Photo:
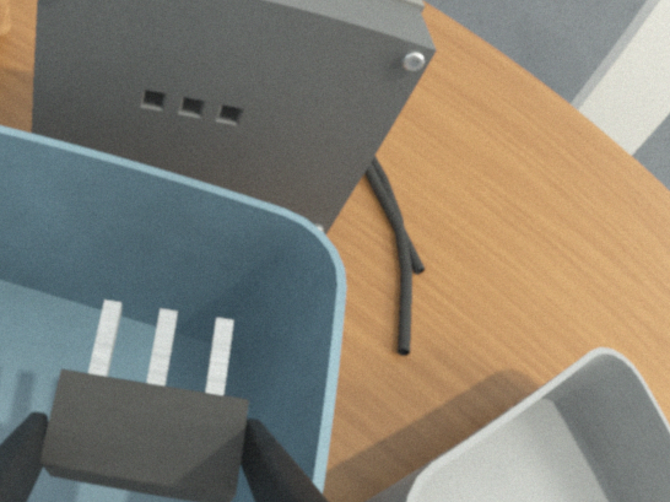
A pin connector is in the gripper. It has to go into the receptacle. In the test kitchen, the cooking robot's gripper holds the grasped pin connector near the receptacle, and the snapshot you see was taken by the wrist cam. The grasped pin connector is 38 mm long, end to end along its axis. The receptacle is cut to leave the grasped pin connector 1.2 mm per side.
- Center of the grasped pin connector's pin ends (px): (168, 313)
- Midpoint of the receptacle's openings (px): (191, 107)
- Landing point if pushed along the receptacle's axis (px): (187, 73)
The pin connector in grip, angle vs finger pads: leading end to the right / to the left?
Right
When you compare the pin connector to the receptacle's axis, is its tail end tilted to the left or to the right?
Left
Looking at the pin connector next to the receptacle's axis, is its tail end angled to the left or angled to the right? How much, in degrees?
Left, 5°
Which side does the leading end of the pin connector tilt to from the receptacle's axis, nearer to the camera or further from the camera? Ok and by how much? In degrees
Nearer, 6°
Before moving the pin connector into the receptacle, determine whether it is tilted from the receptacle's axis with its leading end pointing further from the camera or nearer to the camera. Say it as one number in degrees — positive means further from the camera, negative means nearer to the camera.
-6
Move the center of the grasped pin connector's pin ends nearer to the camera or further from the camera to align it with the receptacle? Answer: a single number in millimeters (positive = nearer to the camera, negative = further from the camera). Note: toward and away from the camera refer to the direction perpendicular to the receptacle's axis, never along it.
-13.3
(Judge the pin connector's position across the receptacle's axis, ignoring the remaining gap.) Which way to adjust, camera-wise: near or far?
Far.
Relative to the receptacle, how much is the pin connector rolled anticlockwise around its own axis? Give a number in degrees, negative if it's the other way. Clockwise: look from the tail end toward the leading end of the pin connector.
9
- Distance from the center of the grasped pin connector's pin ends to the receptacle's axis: 13.5 mm
